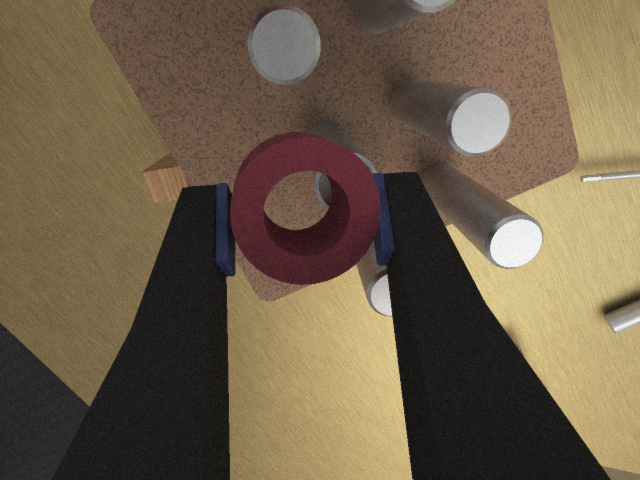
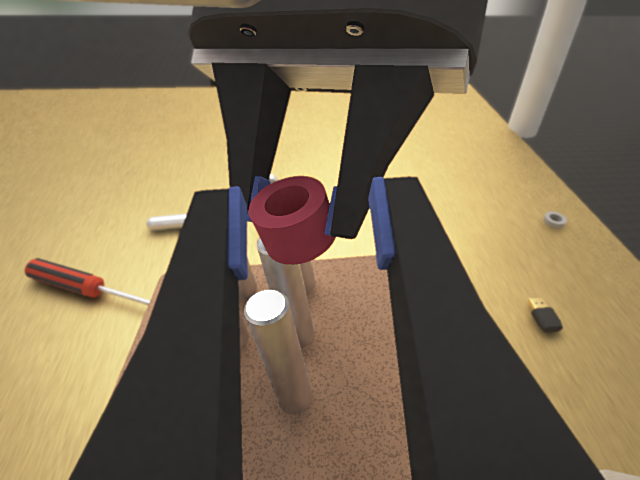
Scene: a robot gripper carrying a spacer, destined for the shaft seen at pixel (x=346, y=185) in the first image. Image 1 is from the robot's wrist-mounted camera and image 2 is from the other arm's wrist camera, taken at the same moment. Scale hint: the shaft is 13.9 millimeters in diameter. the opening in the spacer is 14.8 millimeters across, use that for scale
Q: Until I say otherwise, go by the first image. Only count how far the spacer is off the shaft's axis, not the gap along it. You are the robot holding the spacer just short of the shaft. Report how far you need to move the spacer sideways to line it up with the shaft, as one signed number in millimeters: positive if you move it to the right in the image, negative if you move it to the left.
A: +10.8 mm
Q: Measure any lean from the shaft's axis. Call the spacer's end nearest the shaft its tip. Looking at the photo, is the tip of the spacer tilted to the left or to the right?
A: To the left.
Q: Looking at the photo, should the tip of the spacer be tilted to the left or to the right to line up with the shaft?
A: To the right.
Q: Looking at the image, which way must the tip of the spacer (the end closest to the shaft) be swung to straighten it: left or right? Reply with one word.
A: right
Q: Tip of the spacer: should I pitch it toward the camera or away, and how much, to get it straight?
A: Toward, 4°
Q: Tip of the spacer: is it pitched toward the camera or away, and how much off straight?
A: Away, 4°
